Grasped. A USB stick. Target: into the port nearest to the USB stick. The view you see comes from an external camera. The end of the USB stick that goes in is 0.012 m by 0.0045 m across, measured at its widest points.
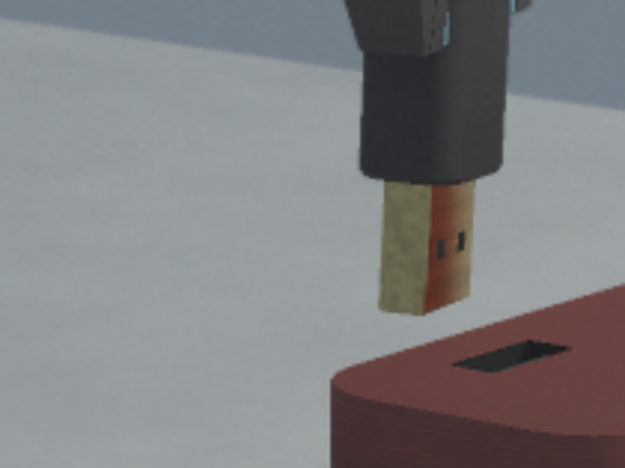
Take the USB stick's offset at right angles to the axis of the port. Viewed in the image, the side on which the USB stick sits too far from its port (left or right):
Left
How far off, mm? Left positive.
8 mm
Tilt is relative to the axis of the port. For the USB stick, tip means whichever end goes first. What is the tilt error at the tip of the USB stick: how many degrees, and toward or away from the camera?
3° toward the camera
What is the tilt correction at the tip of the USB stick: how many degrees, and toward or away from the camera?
3° away from the camera
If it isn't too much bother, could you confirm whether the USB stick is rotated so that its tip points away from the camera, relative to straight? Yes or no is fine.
No
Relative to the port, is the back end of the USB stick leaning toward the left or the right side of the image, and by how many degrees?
Toward the right side, 2 degrees
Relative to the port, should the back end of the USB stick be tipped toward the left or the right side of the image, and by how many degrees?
Toward the left side, 2 degrees
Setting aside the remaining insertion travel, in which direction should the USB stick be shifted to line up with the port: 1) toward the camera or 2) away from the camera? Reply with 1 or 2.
1
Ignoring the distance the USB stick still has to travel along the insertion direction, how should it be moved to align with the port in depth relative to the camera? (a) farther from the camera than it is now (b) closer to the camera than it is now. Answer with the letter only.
b
